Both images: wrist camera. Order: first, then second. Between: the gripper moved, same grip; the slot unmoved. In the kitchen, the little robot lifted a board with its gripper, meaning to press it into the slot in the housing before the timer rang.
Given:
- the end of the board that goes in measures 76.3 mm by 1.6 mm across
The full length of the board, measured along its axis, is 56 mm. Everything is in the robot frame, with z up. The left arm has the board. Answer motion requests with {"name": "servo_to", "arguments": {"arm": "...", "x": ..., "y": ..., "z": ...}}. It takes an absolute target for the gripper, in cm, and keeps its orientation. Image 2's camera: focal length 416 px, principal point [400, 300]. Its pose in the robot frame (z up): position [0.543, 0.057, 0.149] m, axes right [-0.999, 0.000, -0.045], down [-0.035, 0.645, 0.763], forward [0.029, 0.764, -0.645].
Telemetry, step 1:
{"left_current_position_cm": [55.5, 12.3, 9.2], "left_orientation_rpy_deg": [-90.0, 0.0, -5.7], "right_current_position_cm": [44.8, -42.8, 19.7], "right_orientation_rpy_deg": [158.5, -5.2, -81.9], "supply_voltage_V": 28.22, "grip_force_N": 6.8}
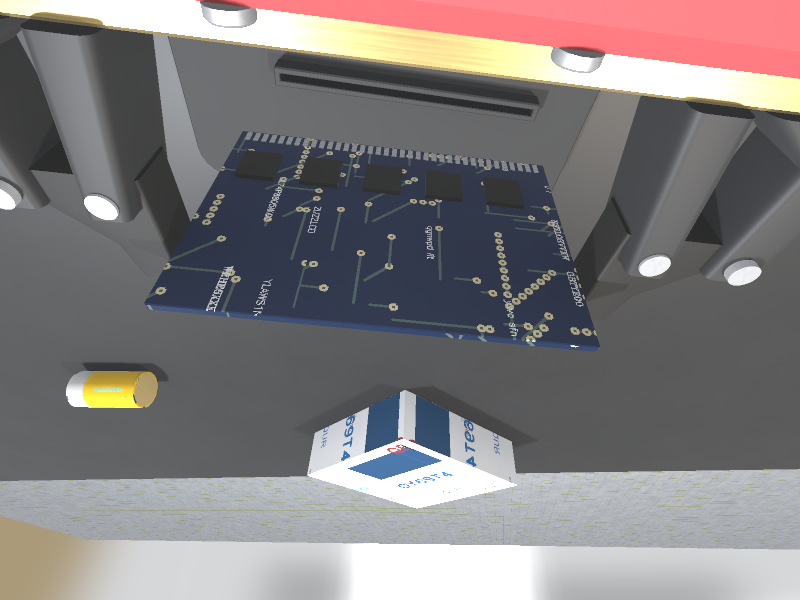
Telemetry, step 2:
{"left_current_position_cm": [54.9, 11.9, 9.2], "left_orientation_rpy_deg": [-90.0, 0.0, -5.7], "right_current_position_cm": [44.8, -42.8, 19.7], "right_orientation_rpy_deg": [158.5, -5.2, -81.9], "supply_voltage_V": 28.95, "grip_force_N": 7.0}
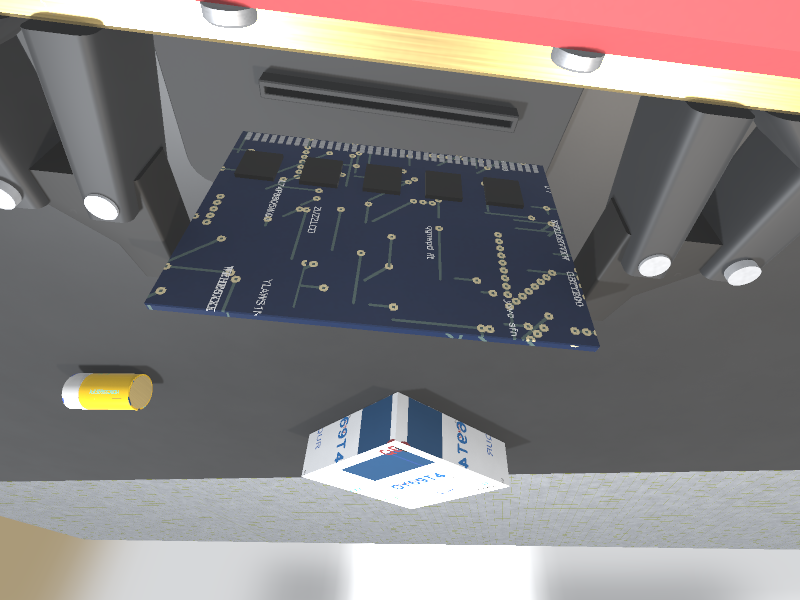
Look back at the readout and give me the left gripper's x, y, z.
[54.9, 11.9, 9.2]
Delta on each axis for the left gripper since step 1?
[-0.6, -0.4, 0.0]
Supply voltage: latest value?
28.95 V
